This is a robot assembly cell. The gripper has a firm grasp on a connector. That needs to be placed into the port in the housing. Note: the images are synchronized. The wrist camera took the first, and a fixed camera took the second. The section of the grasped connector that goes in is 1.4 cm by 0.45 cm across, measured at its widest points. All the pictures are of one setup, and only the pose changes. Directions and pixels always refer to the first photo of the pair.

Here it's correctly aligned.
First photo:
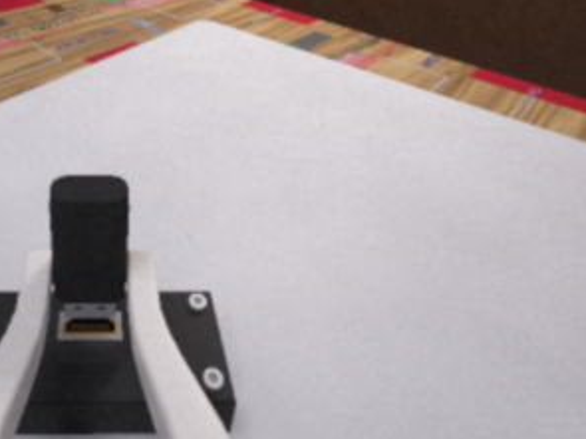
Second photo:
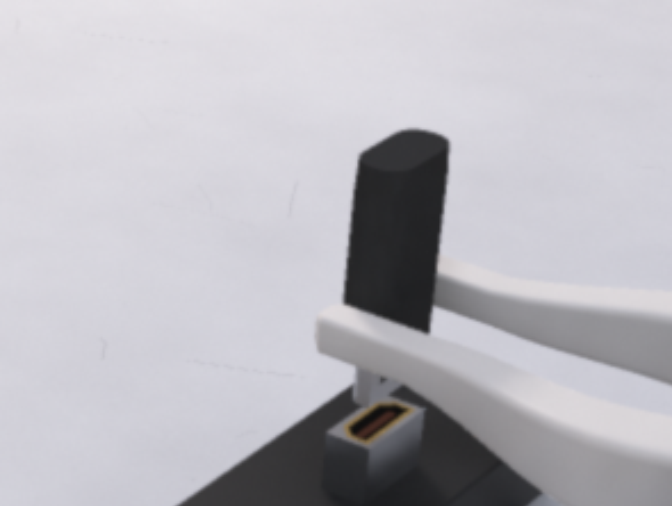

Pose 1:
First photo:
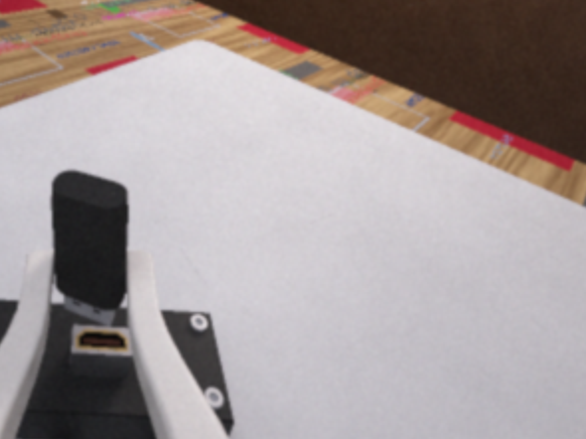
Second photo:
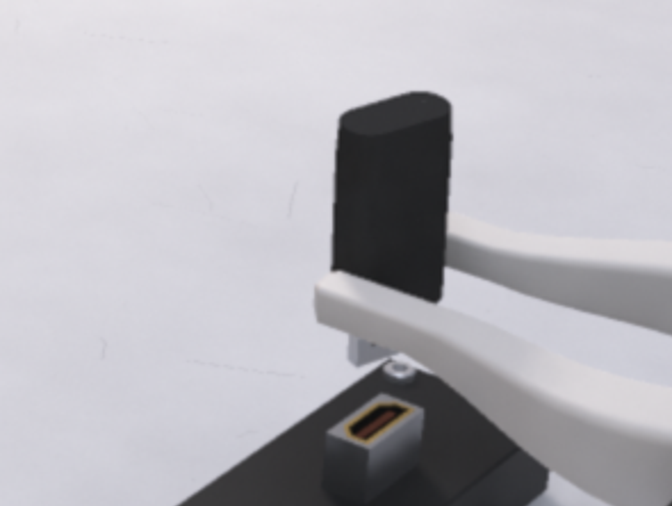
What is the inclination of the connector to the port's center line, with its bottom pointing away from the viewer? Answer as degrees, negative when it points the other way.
1
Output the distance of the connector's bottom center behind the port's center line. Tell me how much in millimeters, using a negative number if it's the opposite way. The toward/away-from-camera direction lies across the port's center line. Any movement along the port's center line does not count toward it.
-3.6

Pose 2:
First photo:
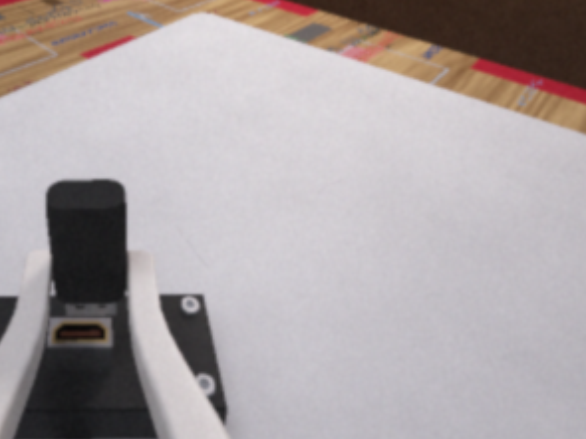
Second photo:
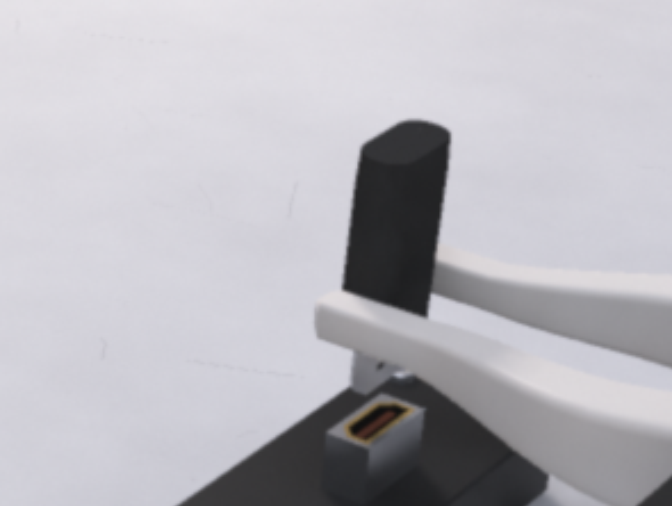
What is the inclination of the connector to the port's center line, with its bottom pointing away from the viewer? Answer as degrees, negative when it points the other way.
2
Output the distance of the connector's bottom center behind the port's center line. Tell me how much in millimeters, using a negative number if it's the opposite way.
2.5
